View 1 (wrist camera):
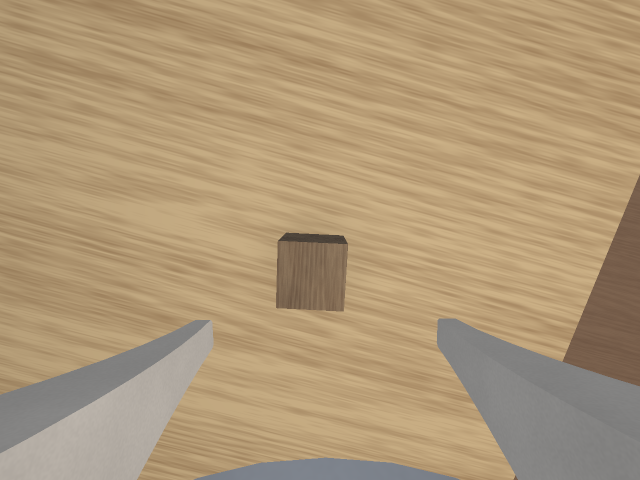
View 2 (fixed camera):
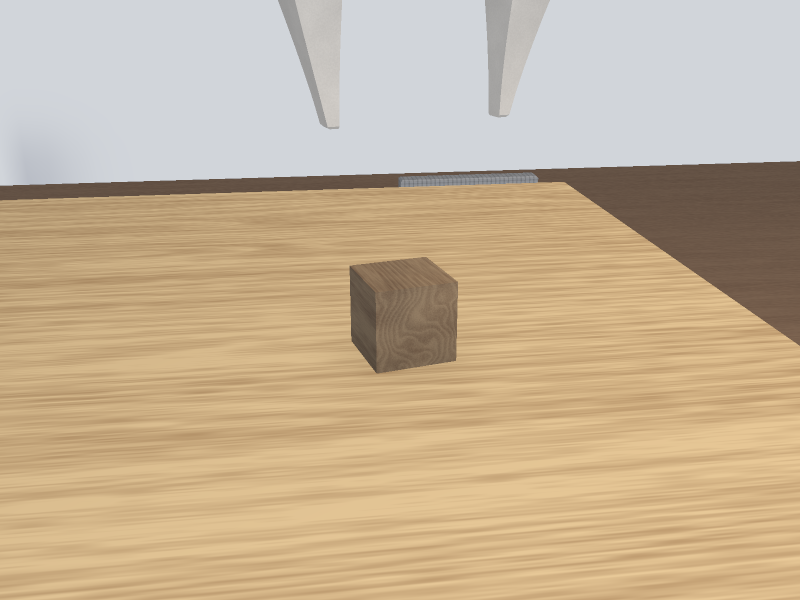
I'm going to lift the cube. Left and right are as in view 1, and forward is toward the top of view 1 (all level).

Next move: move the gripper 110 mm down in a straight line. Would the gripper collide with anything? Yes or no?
No
